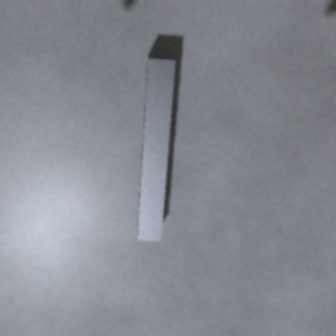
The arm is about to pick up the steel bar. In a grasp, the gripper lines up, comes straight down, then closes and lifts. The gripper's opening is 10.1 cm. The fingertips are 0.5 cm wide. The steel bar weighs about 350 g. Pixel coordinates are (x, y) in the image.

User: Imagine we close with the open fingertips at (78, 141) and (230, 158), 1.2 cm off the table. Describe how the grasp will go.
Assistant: It's held firmly, and lifts cleanly.
